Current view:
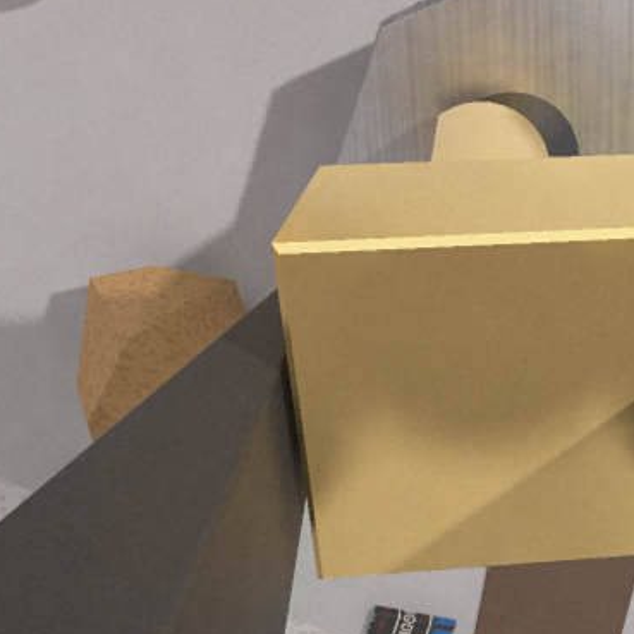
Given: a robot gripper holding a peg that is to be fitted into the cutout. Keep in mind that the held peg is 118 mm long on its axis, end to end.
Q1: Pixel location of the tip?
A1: [481, 169]
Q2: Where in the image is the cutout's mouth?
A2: [512, 159]
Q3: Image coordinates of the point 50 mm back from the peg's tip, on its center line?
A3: [484, 235]
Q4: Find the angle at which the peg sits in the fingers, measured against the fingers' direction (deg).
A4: 11.1 deg
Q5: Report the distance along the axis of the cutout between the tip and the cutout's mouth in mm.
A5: 10.2 mm
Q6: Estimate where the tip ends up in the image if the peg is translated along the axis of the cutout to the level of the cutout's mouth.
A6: [480, 159]
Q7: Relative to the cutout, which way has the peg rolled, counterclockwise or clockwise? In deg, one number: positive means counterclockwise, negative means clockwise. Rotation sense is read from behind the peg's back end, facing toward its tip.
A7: 0.0
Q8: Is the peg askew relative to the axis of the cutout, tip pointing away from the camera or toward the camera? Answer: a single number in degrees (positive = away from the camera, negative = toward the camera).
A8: 0.0
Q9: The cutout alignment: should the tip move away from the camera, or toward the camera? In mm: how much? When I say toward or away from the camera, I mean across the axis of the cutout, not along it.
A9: Away, 1.0 mm
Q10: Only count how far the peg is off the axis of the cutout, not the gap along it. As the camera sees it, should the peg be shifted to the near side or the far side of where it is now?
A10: the far side
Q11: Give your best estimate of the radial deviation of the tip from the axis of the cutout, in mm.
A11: 8.6 mm
